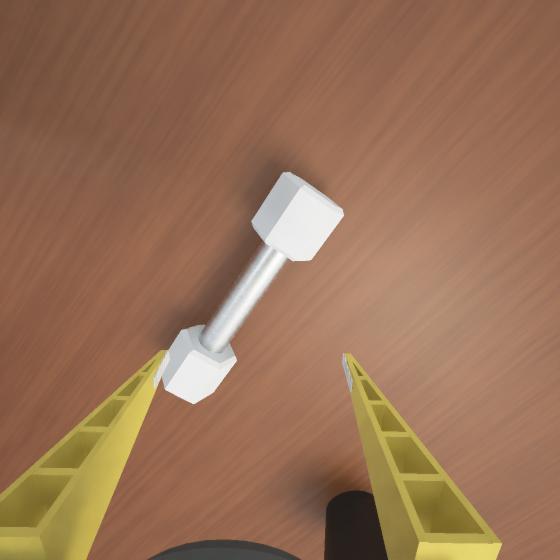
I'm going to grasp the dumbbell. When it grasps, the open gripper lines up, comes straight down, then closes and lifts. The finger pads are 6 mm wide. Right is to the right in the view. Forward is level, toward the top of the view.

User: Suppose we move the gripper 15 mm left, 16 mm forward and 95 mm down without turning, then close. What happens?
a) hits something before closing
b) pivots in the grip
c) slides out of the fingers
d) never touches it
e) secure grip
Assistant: b
